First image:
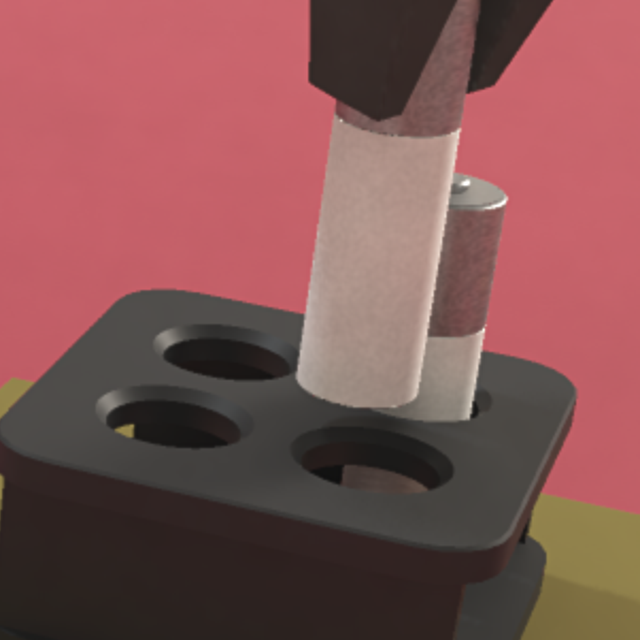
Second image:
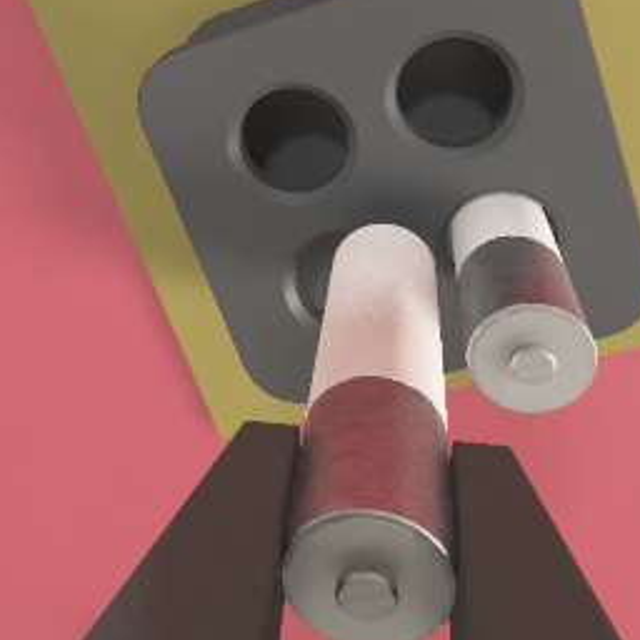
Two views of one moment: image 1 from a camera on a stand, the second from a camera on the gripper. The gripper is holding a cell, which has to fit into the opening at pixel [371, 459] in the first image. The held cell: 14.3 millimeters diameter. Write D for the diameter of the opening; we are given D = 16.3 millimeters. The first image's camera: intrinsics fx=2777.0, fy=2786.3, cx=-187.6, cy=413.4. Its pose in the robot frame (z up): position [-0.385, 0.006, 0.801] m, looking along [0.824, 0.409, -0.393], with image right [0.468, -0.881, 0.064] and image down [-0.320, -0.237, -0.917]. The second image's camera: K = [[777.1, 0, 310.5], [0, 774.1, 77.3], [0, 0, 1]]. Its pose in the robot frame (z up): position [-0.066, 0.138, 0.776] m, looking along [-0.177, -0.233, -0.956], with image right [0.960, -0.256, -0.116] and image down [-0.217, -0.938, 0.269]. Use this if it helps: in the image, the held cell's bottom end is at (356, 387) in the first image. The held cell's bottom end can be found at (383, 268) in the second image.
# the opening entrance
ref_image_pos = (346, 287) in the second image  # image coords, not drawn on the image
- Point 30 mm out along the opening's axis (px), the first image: (409, 216)
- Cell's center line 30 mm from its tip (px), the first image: (393, 146)
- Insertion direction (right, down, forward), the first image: [-0.06, 0.92, 0.39]
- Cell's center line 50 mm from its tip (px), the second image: (367, 586)
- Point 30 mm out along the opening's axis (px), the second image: (327, 426)
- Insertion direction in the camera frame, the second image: [0.12, -0.27, 0.96]
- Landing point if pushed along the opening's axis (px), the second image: (384, 250)
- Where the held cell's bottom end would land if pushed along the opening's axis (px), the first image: (349, 429)
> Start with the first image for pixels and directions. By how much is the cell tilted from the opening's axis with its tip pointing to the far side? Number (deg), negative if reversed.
0.0
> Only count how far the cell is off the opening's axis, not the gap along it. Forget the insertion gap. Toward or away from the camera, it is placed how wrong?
Too far away from the camera
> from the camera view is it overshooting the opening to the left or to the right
to the left
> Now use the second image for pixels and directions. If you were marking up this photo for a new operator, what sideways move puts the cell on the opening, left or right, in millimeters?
Left, 5.2 mm
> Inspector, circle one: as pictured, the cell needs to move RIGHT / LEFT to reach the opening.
Left
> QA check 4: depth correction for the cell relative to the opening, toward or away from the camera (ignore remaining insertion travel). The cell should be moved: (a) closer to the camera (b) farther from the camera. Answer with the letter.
b
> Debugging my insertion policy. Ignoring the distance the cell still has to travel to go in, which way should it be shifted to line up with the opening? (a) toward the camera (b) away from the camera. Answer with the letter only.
b
